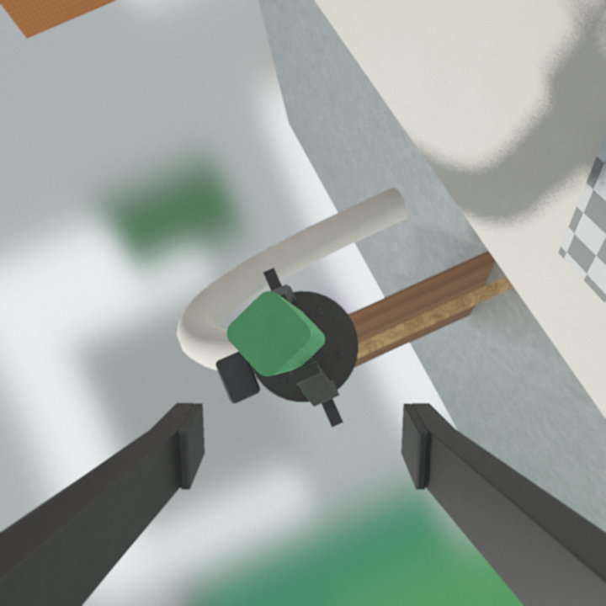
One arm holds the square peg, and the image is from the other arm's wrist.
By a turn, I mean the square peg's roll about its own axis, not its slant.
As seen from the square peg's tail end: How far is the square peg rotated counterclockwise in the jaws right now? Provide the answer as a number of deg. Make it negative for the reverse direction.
-20
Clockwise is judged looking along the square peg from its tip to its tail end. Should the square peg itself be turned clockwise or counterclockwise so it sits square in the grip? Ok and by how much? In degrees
20 degrees clockwise
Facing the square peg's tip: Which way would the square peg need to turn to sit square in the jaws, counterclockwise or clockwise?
Clockwise
